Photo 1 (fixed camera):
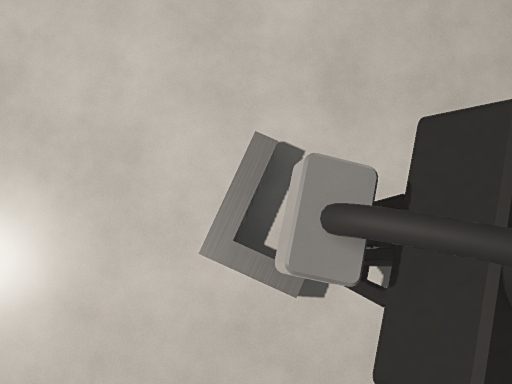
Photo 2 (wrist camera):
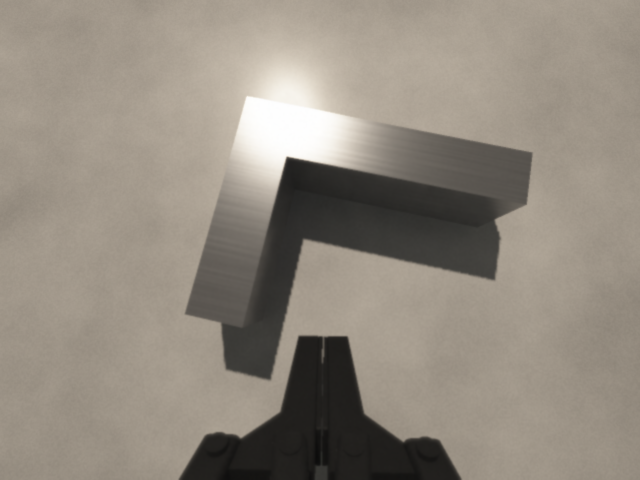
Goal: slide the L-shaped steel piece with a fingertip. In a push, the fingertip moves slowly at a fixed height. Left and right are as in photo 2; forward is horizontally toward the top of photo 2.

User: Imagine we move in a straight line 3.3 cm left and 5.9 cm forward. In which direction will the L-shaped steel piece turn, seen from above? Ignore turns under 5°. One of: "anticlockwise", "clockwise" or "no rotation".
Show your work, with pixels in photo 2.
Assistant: The push goes from [323, 351] to [232, 181].
In photo 2, it goes mostly up.
The center of mass is at [329, 194].
The push's line passes left of the center of mass.
Pushing up, left of the center of mass, turns it clockwise.
Answer: clockwise
